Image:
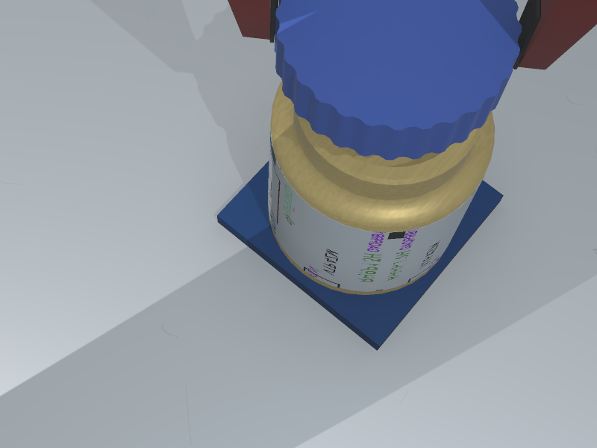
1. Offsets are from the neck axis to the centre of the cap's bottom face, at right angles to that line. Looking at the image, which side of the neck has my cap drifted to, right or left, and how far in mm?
Left, 2.6 mm

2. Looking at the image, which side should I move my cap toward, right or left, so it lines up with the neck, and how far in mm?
Right, 2.6 mm

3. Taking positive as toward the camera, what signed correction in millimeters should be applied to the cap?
-1.8 mm
